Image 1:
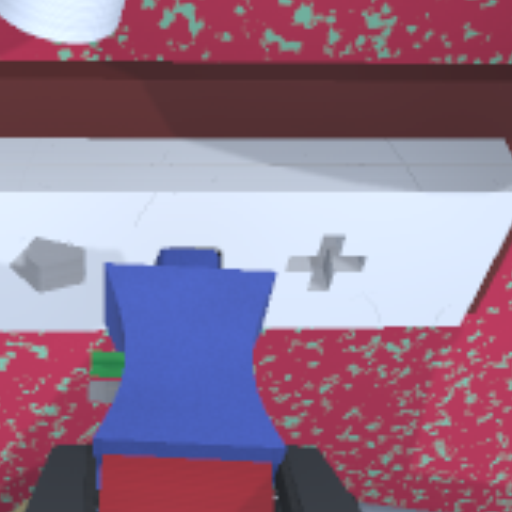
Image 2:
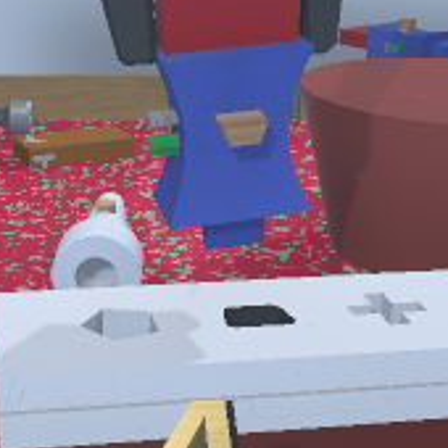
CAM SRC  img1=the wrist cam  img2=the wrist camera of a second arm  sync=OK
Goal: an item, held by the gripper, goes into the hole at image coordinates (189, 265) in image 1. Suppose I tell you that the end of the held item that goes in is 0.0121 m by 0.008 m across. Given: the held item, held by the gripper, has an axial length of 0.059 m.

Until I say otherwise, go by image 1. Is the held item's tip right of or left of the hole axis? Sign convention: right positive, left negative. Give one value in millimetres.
-0.4

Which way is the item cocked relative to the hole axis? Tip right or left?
Right

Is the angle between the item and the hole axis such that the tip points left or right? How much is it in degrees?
6° right

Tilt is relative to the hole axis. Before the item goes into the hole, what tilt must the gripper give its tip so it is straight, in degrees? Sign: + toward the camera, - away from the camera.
-5°

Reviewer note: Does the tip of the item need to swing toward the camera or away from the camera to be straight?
The tip needs to swing 5° away from the camera.

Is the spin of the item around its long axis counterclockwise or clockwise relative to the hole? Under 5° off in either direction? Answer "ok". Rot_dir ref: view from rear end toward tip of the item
ok

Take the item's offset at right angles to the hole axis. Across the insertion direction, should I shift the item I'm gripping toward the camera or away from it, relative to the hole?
I should shift it away from the camera.

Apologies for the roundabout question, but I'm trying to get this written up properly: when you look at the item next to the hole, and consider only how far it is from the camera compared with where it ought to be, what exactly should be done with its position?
Move it farther from the camera

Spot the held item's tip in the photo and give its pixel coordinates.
(187, 263)

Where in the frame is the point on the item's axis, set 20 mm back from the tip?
(186, 360)

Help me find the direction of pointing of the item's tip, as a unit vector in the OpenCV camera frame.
[0.04, -0.86, 0.50]

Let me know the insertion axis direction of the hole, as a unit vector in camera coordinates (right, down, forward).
[-0.05, -0.81, 0.58]

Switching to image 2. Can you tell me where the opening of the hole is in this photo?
(256, 315)

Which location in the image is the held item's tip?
(230, 238)

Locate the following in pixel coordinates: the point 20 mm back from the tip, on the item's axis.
(228, 143)

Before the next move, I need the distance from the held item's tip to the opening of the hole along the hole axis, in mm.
11.6

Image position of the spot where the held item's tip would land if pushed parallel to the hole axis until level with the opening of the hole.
(227, 292)

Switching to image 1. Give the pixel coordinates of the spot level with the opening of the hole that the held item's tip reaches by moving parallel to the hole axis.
(181, 216)
